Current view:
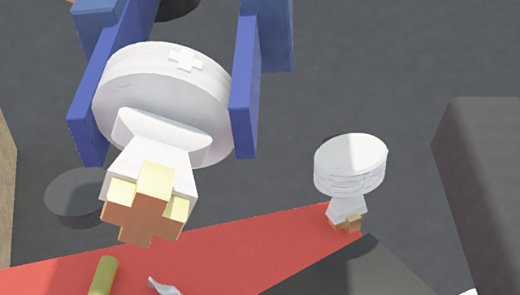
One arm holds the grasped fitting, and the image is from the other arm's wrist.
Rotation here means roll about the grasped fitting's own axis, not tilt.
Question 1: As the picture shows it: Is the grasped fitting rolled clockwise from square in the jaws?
Yes

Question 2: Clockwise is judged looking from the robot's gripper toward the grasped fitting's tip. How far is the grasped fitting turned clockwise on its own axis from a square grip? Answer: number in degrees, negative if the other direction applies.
-28

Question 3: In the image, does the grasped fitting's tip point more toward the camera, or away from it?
Toward

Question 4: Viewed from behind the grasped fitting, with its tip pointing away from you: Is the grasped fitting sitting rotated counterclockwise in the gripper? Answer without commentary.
Yes
